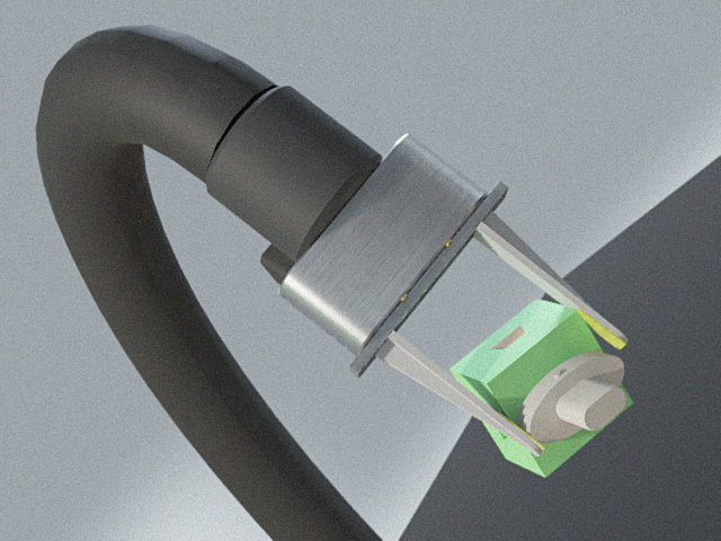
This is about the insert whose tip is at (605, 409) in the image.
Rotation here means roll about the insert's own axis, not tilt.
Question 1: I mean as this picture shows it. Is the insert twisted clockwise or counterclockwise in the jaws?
clockwise
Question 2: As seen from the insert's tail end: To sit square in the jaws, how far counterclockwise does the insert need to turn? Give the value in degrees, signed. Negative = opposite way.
-14
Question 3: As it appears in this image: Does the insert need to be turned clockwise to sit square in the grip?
no
